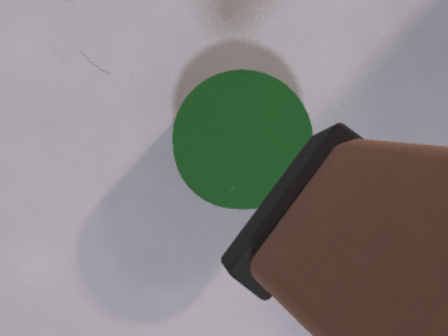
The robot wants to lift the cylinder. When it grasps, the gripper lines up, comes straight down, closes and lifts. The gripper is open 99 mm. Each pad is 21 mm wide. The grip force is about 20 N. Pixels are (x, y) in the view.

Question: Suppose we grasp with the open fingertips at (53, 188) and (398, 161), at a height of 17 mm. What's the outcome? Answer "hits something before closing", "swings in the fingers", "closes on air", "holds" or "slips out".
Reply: holds
